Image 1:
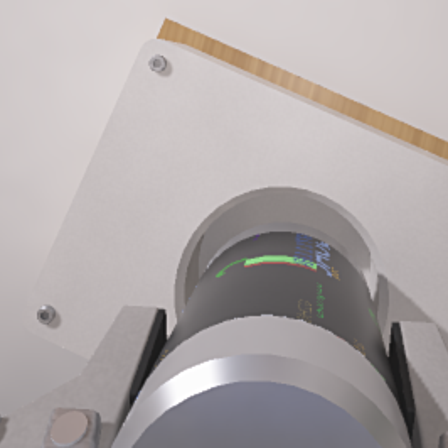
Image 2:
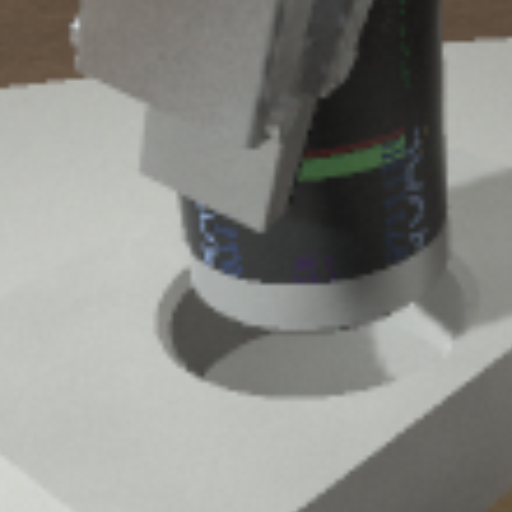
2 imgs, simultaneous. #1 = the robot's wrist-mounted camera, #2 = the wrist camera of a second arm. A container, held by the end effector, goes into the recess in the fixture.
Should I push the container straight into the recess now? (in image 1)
Yes. It's lined up and straight, so guide it straight in.
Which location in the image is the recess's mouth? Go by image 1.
(281, 295)
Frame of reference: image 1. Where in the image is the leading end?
(283, 309)
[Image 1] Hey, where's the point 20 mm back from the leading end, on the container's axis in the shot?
(278, 354)
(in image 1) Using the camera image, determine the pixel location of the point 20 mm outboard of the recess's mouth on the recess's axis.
(276, 336)
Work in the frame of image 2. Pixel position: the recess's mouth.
(316, 299)
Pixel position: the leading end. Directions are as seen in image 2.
(320, 267)
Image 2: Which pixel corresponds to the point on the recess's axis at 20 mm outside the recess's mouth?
(304, 183)
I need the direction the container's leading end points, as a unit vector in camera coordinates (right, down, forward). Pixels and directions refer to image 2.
[0.00, 0.85, 0.53]
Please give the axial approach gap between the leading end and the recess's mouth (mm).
5 mm
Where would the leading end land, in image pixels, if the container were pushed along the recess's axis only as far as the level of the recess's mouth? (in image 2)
(323, 297)
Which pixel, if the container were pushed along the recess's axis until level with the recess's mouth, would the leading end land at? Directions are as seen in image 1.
(284, 299)
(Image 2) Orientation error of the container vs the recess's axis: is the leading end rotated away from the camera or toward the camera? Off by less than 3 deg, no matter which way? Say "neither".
neither
